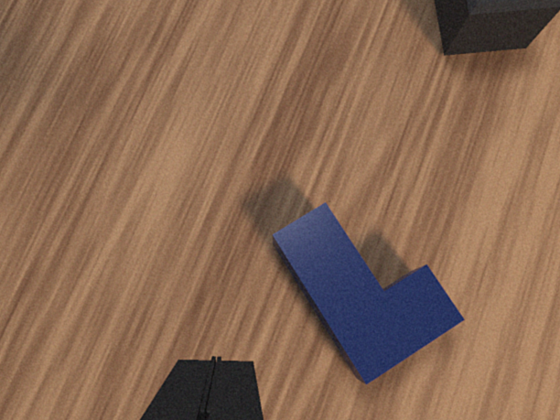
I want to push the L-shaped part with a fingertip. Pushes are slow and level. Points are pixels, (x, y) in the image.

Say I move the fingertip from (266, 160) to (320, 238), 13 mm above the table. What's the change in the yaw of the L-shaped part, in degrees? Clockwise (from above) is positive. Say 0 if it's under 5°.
0
